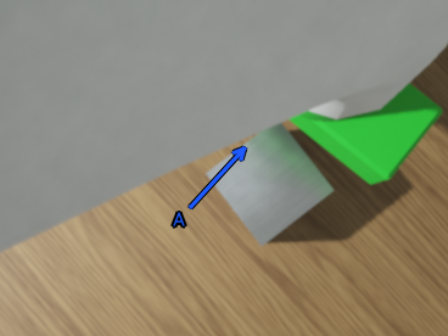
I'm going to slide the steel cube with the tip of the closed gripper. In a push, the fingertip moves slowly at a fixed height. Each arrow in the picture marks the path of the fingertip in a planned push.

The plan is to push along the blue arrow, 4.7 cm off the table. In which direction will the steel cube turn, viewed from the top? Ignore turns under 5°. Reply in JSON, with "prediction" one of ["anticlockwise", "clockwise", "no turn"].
{"prediction": "clockwise"}
